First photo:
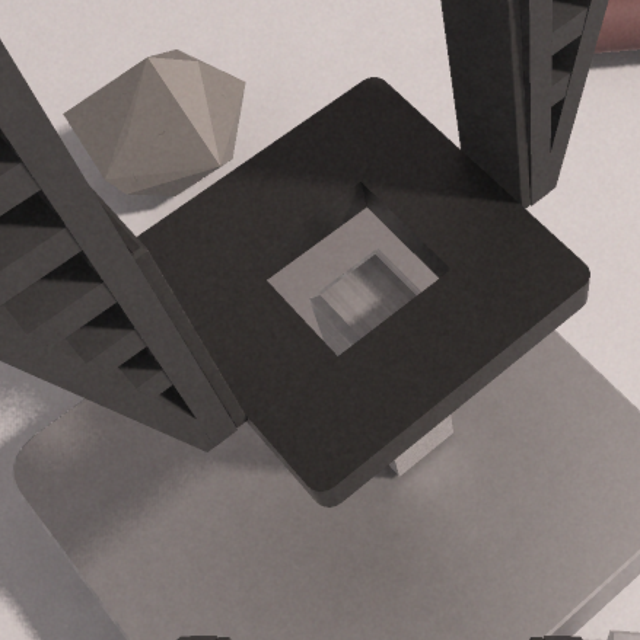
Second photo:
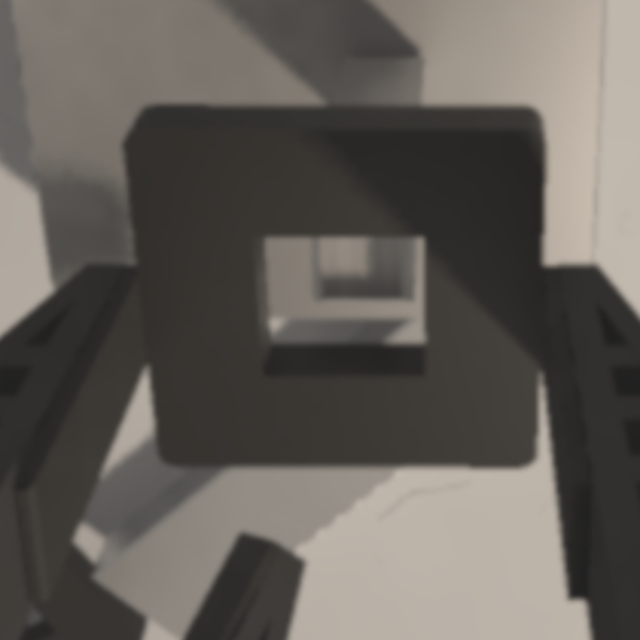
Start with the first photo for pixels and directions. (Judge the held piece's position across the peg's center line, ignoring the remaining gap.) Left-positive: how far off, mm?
1.5 mm
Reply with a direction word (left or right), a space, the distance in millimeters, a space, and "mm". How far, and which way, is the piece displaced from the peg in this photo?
left 1.5 mm
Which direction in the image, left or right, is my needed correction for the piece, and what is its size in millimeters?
Right, 1.5 mm
